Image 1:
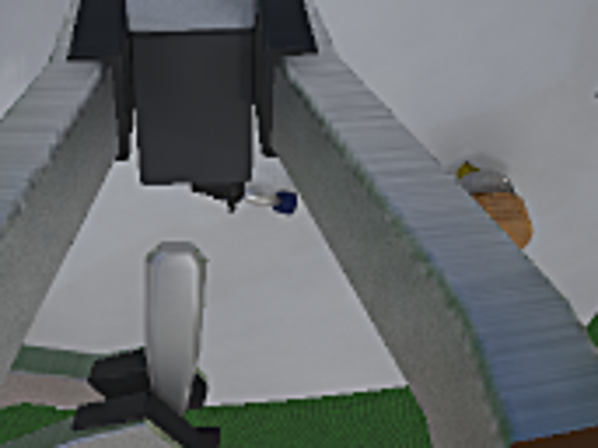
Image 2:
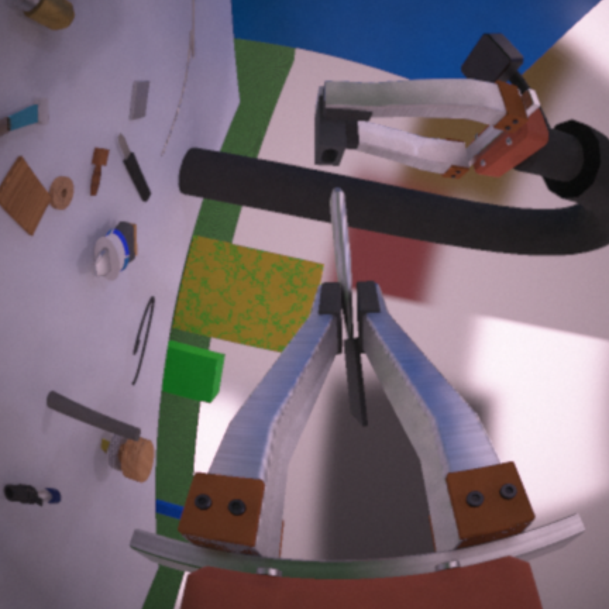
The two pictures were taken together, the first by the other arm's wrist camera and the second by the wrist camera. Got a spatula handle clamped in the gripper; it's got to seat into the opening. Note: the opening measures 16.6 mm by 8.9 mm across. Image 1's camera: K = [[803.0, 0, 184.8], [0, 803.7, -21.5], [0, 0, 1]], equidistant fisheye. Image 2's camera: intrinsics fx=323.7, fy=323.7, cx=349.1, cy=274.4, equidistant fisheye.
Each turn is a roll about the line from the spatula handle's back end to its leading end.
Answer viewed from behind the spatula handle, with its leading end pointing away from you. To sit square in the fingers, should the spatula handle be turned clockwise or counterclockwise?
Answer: counterclockwise
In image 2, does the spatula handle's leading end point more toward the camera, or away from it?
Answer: away
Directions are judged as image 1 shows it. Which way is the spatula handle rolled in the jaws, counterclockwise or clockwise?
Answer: counterclockwise
